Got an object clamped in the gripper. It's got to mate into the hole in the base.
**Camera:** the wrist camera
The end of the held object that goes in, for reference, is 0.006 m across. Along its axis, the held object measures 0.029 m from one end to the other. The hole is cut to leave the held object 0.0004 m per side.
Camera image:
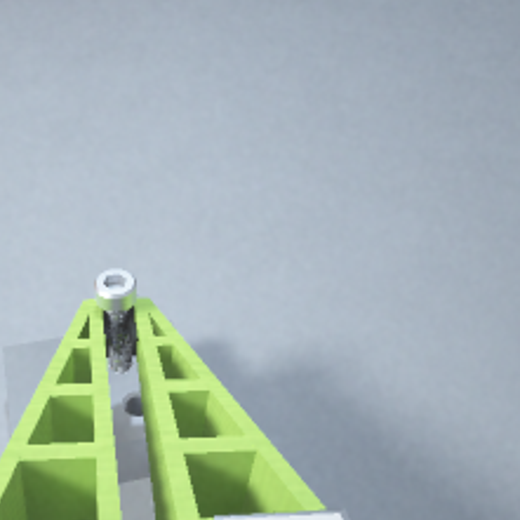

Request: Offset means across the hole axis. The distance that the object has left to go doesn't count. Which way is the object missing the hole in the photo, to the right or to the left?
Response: It's missing it to the left.

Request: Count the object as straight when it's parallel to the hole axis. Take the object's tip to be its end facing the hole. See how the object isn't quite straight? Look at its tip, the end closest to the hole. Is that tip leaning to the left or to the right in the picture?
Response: Right

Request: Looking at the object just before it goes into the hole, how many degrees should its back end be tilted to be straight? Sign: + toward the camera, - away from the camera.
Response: -5°

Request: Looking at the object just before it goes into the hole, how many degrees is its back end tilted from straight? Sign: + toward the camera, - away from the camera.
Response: +5°

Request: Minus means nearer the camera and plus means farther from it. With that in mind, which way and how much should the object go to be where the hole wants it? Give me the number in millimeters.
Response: -2 mm

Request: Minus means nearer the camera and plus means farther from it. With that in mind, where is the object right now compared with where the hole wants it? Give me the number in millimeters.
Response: +2 mm
